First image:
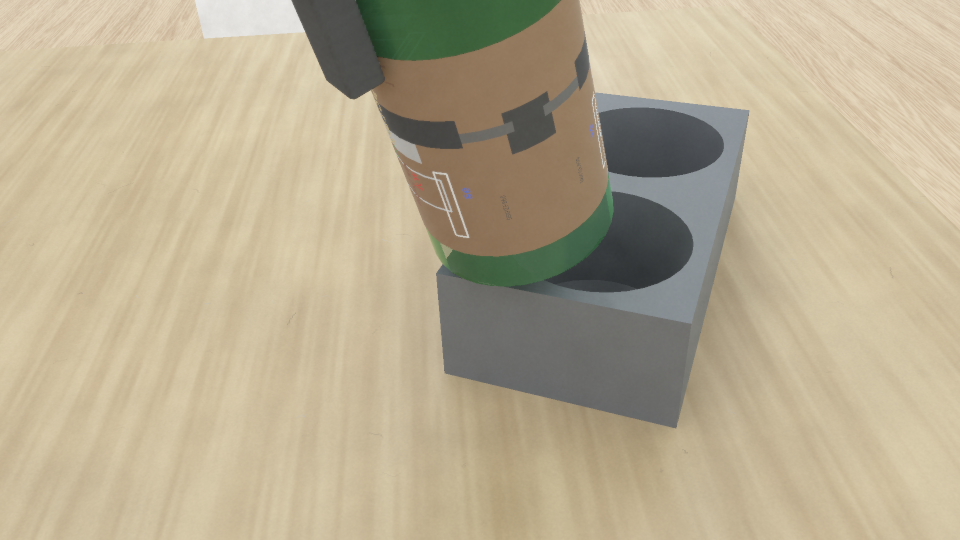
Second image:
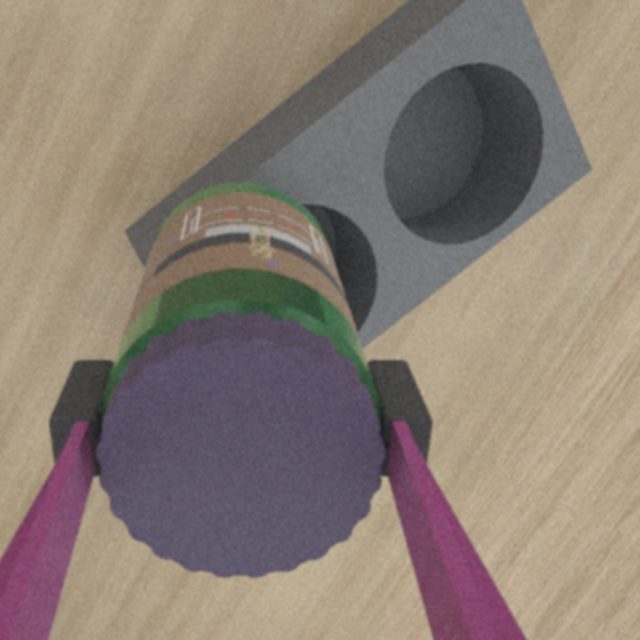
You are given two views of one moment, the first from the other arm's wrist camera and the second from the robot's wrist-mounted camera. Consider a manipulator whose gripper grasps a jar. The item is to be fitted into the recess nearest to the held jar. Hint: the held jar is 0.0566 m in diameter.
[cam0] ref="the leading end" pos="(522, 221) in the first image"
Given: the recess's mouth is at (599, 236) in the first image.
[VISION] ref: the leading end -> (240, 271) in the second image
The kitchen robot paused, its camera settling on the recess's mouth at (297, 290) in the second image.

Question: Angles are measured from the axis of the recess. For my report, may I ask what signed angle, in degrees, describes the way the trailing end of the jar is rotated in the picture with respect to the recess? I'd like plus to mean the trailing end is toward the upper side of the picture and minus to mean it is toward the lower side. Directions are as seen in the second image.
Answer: -2°
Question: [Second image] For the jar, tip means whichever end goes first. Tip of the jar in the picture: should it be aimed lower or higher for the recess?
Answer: lower
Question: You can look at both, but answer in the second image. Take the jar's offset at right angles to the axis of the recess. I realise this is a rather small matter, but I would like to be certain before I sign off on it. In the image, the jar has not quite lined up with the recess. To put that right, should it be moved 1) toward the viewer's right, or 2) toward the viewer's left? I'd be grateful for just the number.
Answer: 1
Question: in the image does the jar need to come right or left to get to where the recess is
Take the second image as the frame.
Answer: right
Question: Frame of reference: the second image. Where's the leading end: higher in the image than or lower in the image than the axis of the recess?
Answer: higher
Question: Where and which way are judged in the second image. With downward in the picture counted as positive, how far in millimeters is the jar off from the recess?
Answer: -11.0 mm
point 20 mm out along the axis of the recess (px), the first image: (602, 181)
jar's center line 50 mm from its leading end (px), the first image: (484, 87)
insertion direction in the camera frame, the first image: [0.04, 0.81, 0.58]
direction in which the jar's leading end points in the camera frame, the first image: [0.24, 0.67, 0.70]
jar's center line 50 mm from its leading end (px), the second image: (240, 338)
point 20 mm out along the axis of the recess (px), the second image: (318, 311)
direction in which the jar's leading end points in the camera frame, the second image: [0.00, -0.47, 0.88]
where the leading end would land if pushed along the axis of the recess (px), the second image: (233, 264)
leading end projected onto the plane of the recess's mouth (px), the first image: (522, 244)
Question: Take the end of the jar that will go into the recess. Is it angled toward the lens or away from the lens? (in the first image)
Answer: Away from the lens
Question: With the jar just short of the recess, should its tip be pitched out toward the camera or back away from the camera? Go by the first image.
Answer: Out toward the camera
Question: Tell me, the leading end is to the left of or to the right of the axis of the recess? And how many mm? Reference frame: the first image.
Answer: left, 24.0 mm
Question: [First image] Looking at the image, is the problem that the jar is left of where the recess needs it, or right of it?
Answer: It's left of it.
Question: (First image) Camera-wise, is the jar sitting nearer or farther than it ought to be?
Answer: nearer
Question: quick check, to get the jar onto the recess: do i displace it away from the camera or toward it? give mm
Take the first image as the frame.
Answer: away from the camera, 5.1 mm
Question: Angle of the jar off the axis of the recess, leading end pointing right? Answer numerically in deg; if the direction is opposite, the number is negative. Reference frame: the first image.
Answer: +11
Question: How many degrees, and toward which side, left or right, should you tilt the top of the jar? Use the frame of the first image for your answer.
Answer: 11 degrees, right
